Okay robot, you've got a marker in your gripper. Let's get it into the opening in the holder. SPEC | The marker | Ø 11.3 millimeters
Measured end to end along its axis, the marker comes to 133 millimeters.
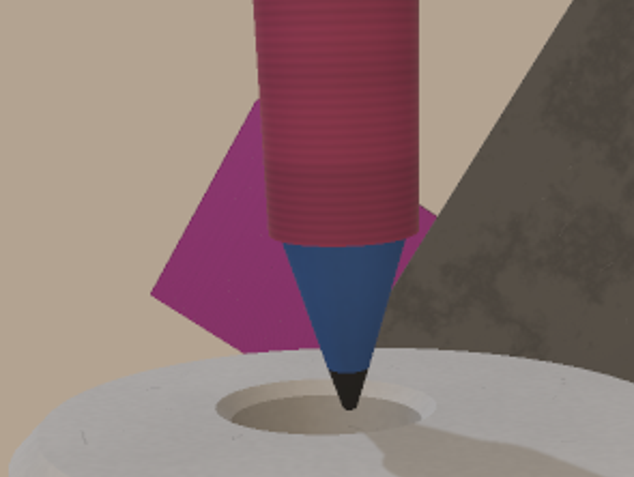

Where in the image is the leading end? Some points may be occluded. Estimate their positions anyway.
[349, 407]
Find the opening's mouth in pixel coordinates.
[326, 403]
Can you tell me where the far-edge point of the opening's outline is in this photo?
[327, 381]
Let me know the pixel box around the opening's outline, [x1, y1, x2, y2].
[230, 382, 421, 430]
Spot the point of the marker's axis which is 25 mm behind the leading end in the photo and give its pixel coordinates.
[338, 71]
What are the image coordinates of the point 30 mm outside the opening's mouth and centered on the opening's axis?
[320, 1]
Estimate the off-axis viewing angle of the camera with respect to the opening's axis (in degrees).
75°
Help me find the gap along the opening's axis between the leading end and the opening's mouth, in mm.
0.2 mm
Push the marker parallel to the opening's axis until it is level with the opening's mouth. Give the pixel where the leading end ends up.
[349, 410]
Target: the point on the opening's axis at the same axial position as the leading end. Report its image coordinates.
[326, 401]
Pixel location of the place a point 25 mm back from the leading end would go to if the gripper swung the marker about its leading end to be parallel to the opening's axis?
[347, 72]
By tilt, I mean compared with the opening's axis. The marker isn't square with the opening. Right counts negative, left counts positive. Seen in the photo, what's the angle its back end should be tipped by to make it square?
-2°
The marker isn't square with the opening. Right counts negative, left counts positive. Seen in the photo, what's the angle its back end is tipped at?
2°
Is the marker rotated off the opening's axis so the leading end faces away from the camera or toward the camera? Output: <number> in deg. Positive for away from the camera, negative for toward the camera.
5
